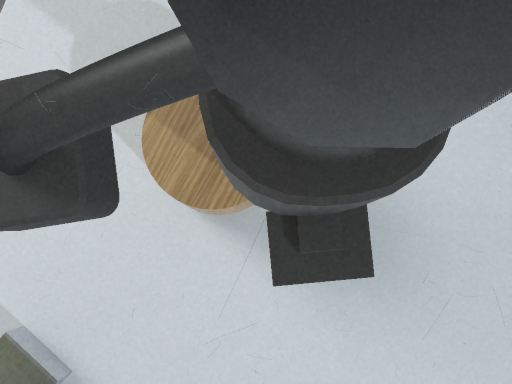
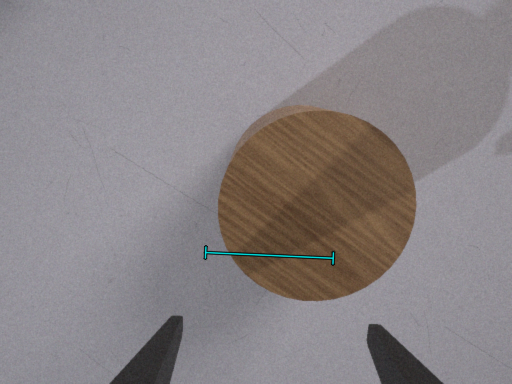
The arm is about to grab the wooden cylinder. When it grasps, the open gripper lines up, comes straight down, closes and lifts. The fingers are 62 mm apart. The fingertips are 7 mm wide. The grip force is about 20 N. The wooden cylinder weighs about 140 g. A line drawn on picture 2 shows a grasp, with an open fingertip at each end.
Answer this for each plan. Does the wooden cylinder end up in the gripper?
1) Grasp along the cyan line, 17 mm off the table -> No.
